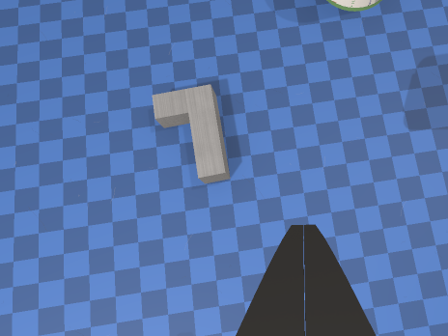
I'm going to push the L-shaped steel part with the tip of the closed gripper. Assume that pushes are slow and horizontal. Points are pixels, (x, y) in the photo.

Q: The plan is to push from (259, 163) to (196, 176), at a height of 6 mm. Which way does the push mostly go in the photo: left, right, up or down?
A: left

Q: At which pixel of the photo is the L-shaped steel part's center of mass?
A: (198, 127)

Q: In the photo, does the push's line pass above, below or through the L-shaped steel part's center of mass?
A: Below it

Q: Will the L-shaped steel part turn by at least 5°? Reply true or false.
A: true
